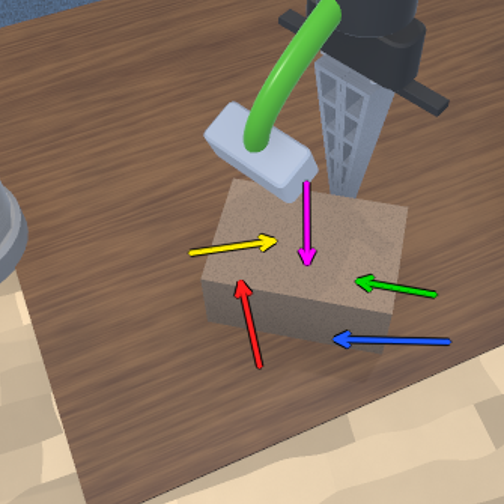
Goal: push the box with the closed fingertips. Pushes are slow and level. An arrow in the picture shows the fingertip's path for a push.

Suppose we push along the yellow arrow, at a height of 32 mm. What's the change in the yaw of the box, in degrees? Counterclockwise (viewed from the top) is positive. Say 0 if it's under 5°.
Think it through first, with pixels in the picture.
The push goes from (191, 253) to (273, 241).
In the picture, it goes mostly right.
The center of mass is at (306, 265). Projected to the push's height, it's at (306, 258).
The push's line passes above the center of mass.
Pushing right, above the center of mass, turns it clockwise.
Answer: -15
